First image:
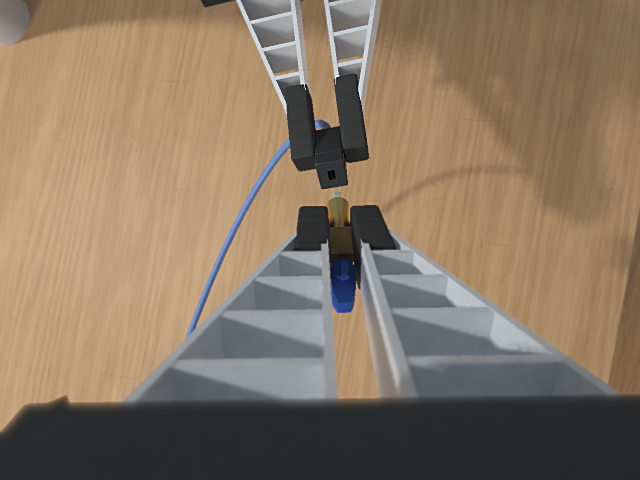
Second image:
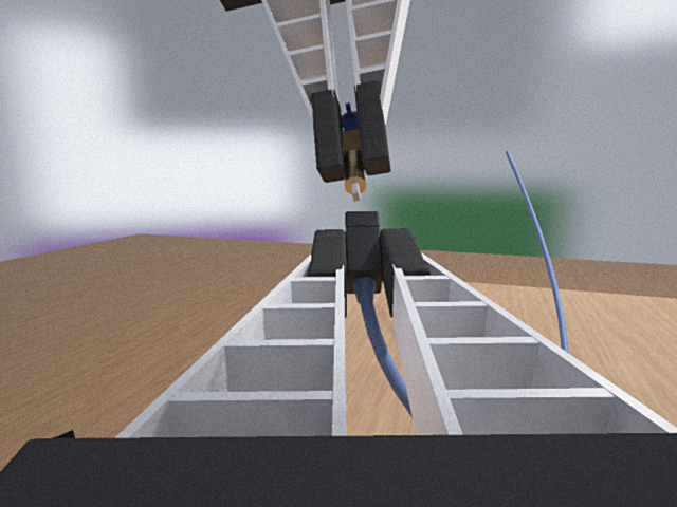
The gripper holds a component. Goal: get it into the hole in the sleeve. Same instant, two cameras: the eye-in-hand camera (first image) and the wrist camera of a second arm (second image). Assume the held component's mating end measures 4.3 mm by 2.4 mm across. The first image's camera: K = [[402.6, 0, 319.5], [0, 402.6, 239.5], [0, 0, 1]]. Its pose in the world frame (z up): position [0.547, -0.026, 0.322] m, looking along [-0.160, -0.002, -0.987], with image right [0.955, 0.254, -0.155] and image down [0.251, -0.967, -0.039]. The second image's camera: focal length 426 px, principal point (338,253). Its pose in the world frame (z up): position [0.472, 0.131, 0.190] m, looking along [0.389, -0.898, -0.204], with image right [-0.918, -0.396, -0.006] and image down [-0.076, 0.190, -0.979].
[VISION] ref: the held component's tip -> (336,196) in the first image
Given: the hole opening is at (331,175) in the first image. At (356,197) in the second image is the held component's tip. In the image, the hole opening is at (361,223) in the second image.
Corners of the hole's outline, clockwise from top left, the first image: (327,171), (334,170), (336,179), (329,180)
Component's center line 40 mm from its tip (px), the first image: (343,285)
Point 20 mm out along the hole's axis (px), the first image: (333,210)
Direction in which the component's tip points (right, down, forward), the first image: [-0.02, -0.73, 0.69]
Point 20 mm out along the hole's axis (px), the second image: (359,182)
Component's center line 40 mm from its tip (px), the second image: (352,127)
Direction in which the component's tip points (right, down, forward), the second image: [0.01, 0.79, -0.61]
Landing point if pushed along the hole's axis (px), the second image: (357,223)
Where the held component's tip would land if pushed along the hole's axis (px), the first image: (335,175)
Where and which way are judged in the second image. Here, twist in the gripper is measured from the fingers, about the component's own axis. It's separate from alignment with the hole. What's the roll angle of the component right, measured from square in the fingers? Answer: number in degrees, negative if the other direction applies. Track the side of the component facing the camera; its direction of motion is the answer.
0
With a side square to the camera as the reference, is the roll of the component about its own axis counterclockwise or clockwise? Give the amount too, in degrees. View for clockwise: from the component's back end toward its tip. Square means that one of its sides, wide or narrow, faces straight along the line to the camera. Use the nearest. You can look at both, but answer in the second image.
Can't tell exactly from this view: somewhere between 19° clockwise and 10° counterclockwise. A closer look or another angle would help.
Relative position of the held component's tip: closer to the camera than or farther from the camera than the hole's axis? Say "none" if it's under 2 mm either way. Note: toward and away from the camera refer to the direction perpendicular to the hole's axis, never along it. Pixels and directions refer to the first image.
none
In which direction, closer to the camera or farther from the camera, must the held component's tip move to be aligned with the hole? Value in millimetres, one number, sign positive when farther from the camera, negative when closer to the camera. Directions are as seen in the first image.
0
